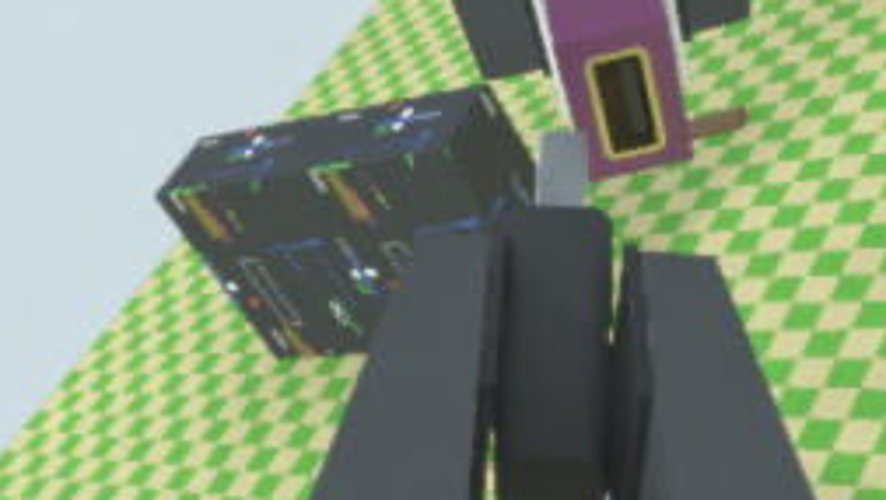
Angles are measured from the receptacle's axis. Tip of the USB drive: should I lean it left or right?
Left.
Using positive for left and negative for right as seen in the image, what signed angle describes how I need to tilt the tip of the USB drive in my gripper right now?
8°
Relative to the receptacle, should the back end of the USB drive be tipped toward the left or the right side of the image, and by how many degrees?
Toward the right side, 8 degrees
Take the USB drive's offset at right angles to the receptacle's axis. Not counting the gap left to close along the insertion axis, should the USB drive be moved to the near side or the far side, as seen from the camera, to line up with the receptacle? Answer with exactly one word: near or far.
near
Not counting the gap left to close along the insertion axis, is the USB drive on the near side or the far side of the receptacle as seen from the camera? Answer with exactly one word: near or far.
far
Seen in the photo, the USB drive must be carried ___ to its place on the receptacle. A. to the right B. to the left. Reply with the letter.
A
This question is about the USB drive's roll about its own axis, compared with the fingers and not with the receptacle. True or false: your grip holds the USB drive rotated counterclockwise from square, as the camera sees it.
True
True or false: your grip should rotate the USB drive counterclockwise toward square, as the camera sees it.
False
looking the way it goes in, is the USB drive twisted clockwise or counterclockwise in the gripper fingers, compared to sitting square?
counterclockwise
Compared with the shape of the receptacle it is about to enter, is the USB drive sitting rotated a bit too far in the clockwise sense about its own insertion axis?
Yes
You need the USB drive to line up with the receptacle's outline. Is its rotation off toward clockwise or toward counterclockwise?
It's off toward clockwise.
